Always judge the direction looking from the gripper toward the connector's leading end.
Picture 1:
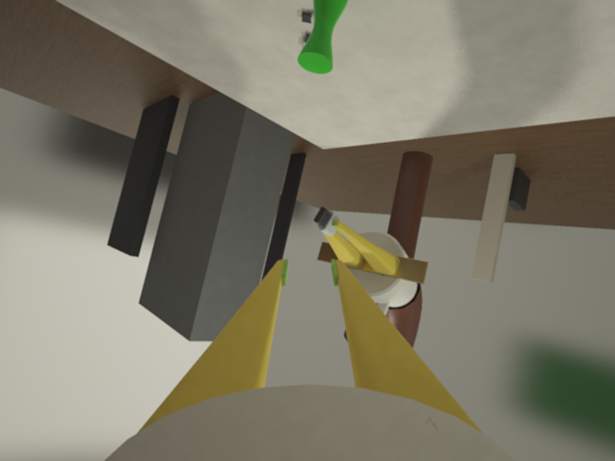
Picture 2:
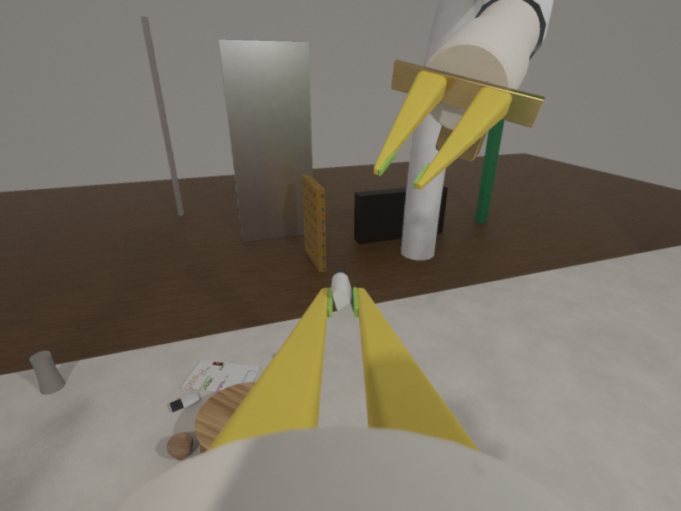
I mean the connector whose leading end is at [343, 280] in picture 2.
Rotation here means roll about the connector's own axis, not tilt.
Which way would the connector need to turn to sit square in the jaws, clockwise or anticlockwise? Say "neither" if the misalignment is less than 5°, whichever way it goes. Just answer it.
Clockwise
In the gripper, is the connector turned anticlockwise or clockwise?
Anticlockwise
